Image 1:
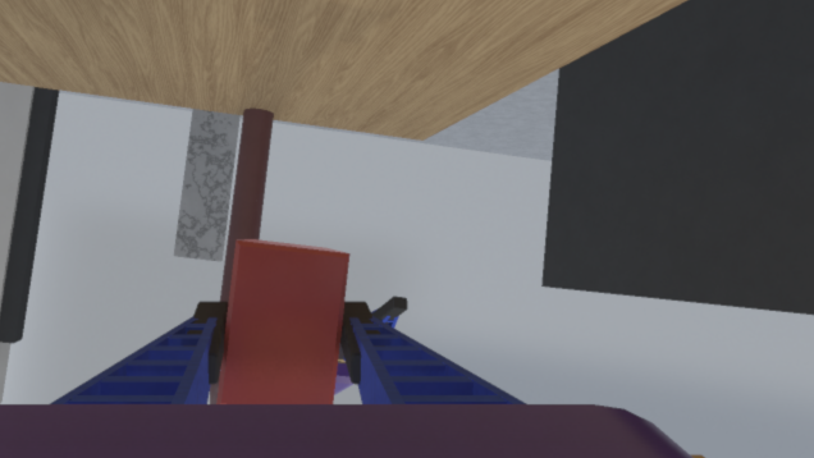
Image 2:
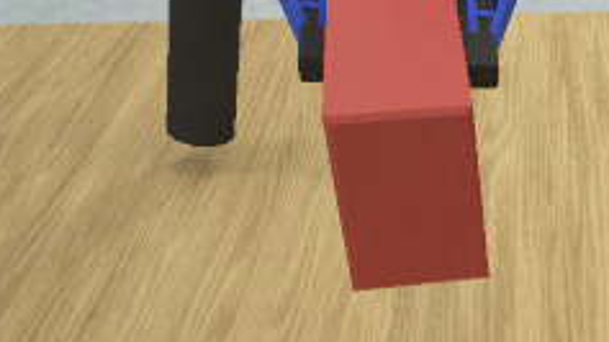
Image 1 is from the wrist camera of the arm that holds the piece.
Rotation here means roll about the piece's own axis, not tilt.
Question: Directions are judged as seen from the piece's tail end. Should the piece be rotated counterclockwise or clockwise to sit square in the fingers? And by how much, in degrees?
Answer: Counterclockwise, 7°
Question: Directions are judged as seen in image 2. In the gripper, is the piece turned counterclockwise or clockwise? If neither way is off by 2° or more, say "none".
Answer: Counterclockwise
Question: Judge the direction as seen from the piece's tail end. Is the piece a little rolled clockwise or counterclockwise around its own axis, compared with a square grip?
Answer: Clockwise
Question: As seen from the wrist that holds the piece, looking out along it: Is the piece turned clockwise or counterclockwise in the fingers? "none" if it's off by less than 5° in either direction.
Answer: Clockwise
